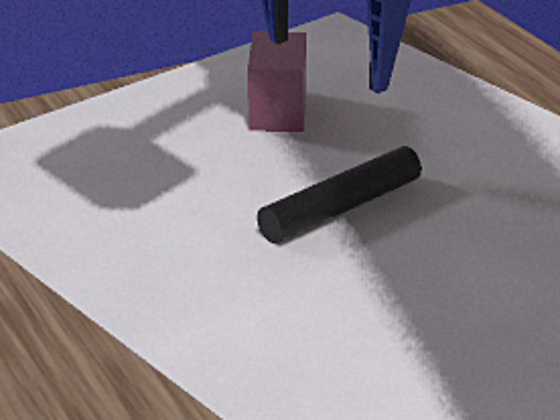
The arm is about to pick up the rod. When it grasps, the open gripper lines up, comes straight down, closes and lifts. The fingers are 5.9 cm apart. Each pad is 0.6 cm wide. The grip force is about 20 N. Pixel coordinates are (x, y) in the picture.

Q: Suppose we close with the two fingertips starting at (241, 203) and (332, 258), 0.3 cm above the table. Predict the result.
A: It's held firmly, and lifts cleanly.
